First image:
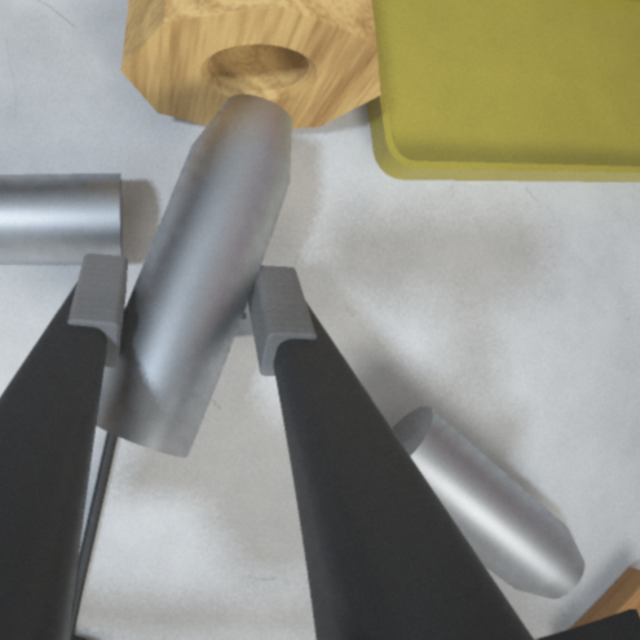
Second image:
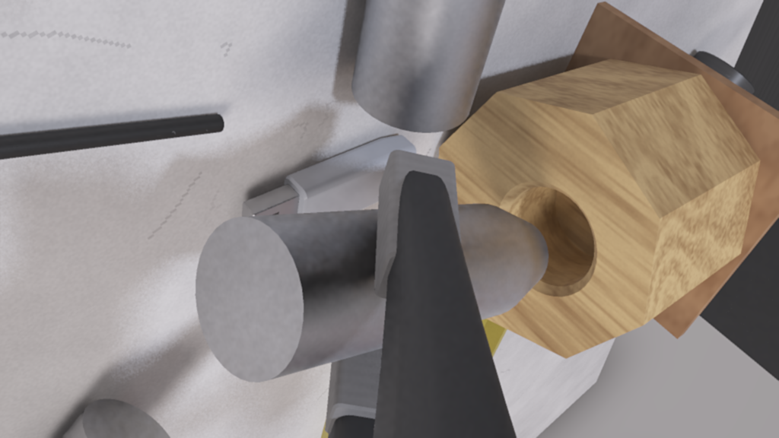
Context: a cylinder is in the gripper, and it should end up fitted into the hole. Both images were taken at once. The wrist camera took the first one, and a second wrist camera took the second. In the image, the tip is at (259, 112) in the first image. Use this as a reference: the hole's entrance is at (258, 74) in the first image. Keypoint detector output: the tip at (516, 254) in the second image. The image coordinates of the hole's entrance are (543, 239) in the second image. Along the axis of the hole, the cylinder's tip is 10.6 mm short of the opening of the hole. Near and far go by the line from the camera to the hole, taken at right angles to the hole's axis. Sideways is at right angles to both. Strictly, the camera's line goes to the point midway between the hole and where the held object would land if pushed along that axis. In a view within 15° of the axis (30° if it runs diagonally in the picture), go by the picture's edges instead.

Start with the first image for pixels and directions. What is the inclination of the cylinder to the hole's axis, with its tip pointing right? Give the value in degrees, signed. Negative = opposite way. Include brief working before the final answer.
Tip at (259, 112)
50 mm back along its center line: (187, 304)
If it were straight, that would be at (254, 318)
The difference has a component of 67.6 px left
At about 4.47 px/mm, that's 67.6 / 4.47 = 15.1 mm
Its rear end leans asin(15.1 / 50) = 18° that way, so its tip points right
=> 18
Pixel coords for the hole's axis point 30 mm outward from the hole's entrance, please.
(257, 187)
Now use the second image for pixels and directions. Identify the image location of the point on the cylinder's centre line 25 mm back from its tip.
(456, 264)
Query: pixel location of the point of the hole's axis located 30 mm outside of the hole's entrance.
(462, 282)
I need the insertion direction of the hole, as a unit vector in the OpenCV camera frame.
[0.73, -0.29, 0.62]
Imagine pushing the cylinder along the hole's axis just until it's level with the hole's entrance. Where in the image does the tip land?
(543, 240)
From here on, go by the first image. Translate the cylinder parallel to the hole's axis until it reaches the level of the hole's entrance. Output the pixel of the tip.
(259, 74)
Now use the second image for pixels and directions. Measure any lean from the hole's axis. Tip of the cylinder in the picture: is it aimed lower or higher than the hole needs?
lower
